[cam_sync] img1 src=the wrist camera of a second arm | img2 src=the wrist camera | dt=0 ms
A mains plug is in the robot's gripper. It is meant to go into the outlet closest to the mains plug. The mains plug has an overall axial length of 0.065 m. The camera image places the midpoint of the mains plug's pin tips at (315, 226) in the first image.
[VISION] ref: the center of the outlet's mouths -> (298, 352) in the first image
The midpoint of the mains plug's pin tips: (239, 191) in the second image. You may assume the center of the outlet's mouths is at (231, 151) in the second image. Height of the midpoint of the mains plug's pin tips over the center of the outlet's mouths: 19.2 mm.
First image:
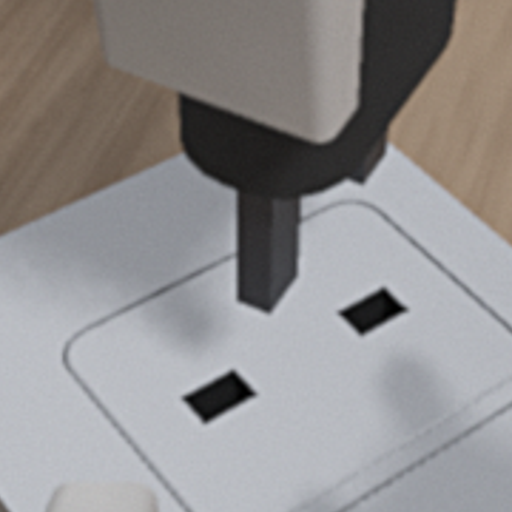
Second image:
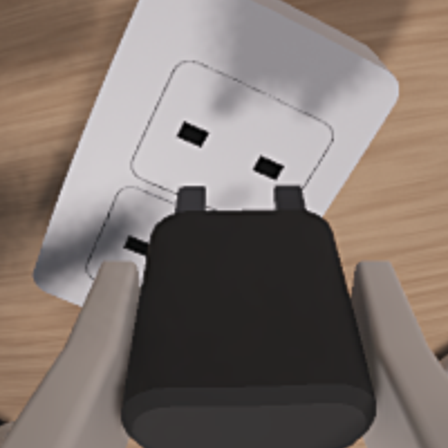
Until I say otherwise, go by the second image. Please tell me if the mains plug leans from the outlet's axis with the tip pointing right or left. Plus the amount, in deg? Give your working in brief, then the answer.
Tip at (239, 191)
50 mm back along its center line: (246, 355)
If it were straight, that would be at (244, 346)
The difference has a component of 1.7 px right
At about 6.27 px/mm, that's 1.7 / 6.27 = 0.3 mm
Its rear end leans asin(0.3 / 50) = 0° that way
Answer: 0°
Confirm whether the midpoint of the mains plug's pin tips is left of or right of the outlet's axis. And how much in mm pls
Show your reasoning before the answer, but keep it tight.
Tip at (239, 191), outlet at (231, 151)
Gap along the axis ≈ 19.2 mm
Pushed straight in, it lands at (238, 155)
Its miss has a component of 7.5 px right
Scale that way ≈ 3.83 px/mm
Offset = 7.5 / 3.83 = 2.0 mm
Answer: right, 2.0 mm
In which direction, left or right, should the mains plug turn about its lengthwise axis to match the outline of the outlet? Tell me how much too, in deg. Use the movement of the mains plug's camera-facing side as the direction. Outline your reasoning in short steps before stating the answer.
Across its tip, its midline runs from (178, 192) to (300, 190)
Matched to the outlet, that would run from (183, 168) to (292, 213)
So it's rolled about 27° left
Answer: right, 27°
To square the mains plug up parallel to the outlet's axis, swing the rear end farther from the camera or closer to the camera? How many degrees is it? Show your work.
If it were straight, the mains plug would be seen about 29° from end-on
It's seen about 32° from end-on
Its rear end leans 32 - 29 = 3° farther from the camera, so its tip points closer to the camera
Answer: closer, 3°
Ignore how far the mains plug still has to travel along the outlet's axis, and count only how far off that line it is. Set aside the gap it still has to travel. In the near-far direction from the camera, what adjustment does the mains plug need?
Move it nearer the camera.
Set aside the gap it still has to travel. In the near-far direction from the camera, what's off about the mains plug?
It's too far from the camera.
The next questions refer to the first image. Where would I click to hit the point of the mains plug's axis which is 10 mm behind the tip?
(318, 158)
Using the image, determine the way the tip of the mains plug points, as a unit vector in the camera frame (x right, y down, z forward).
[-0.09, 0.70, 0.71]
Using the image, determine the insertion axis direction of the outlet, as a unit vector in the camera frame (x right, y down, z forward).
[-0.05, 0.71, 0.70]
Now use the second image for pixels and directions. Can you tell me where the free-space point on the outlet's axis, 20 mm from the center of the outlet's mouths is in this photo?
(231, 188)
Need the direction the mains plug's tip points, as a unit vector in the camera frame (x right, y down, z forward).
[-0.03, -0.51, 0.86]
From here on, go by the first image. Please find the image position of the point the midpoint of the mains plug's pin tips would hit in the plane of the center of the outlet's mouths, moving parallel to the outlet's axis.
(316, 344)
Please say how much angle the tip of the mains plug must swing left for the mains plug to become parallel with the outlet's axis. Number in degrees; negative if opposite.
-2
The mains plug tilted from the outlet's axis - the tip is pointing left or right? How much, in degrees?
left, 2°
